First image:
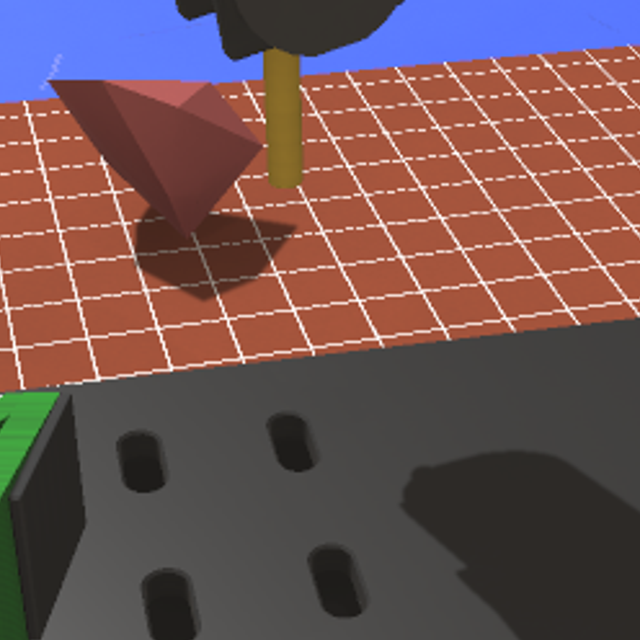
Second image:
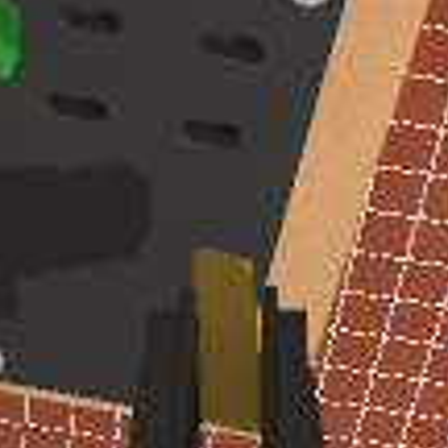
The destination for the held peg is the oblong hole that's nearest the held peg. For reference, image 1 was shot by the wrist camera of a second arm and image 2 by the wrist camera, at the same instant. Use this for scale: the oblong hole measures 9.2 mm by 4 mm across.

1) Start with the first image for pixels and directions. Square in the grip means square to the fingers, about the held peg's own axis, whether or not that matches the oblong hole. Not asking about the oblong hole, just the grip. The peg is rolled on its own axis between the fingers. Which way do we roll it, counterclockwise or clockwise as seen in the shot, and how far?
Counterclockwise, 26°
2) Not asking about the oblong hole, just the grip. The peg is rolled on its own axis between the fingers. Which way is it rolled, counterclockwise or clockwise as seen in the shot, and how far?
Clockwise, 26°
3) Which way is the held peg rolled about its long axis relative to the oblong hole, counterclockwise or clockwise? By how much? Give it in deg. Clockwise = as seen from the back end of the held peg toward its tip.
12° clockwise
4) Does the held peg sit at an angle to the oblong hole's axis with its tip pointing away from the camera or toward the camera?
toward
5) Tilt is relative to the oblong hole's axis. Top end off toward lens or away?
away
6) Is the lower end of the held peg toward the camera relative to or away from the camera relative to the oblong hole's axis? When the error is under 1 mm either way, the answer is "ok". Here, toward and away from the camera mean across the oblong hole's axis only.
away
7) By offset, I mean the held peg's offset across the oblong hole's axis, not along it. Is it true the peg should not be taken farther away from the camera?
Yes
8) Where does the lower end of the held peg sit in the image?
[285, 171]
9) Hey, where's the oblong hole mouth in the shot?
[293, 440]
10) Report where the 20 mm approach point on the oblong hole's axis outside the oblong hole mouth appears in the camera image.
[293, 275]
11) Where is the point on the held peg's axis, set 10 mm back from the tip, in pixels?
[282, 65]
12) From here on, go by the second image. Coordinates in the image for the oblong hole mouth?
[210, 133]
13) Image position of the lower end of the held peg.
[222, 261]
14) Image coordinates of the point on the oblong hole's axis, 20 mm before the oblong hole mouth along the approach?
[198, 214]
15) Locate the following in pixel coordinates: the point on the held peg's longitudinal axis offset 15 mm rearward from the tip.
[227, 338]
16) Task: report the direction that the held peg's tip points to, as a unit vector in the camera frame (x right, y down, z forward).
[-0.10, -0.69, 0.72]
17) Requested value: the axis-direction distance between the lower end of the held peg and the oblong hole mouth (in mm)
28.8
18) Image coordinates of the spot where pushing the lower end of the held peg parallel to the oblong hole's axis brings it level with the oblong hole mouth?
[236, 139]
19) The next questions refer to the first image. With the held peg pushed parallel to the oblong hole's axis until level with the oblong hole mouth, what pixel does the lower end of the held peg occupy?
[286, 416]
